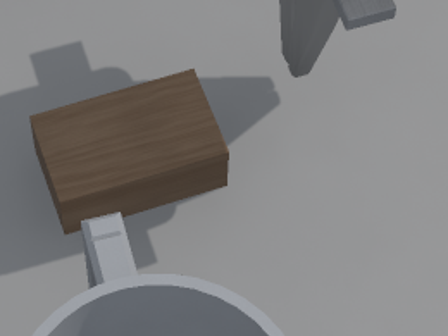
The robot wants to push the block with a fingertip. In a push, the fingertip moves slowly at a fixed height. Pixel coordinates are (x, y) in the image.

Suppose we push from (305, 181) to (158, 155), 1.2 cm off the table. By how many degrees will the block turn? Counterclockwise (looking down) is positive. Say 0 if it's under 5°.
0
